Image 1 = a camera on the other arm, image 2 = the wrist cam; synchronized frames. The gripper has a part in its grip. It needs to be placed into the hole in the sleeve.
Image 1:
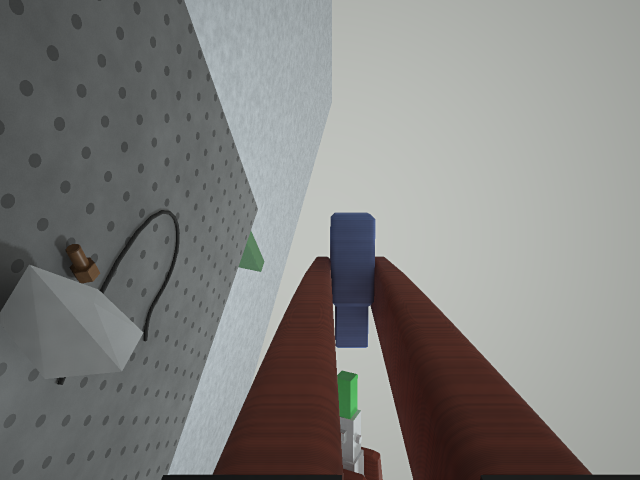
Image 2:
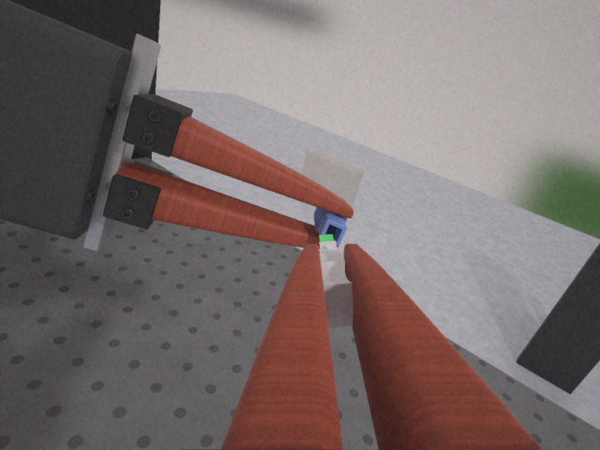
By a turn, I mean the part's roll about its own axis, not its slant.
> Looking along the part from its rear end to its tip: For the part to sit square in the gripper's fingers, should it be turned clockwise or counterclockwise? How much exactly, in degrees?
Clockwise, 5°

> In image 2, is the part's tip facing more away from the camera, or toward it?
Away

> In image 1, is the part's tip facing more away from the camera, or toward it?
Toward
